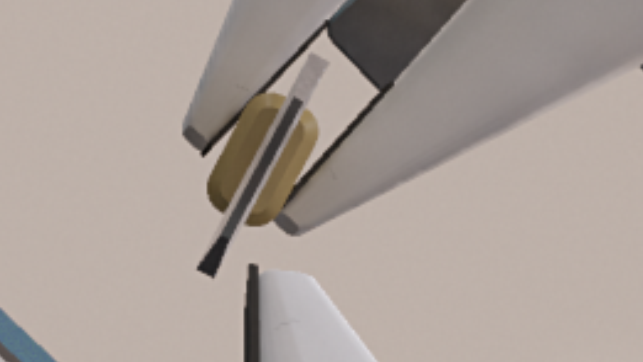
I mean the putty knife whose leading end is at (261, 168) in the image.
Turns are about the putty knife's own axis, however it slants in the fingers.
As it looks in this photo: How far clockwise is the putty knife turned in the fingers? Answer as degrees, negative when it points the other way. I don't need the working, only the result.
-15
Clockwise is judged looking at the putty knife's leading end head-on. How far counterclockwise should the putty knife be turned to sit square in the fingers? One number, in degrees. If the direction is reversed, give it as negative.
-15
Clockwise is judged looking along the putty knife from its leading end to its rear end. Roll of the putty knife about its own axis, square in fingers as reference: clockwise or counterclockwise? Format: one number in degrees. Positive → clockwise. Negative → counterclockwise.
-15
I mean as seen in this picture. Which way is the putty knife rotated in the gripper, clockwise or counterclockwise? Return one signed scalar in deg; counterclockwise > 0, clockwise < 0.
+15
